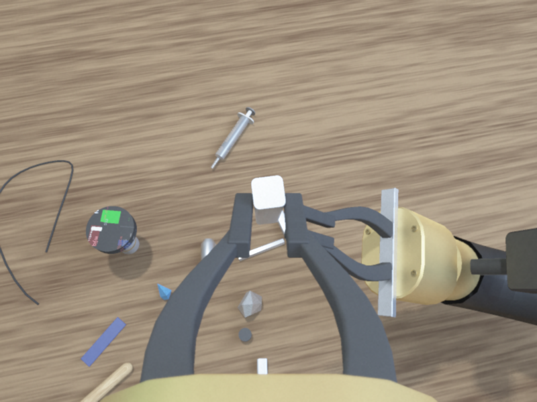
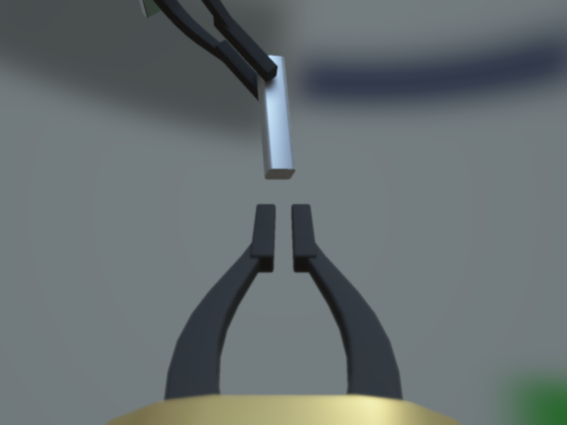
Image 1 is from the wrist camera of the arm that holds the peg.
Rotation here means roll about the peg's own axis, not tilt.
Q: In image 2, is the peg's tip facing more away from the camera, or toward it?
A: toward
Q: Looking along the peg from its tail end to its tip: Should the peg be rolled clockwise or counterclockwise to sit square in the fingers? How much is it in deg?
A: clockwise, 7°
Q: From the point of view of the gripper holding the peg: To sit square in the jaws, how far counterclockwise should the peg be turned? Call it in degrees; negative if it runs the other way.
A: -7
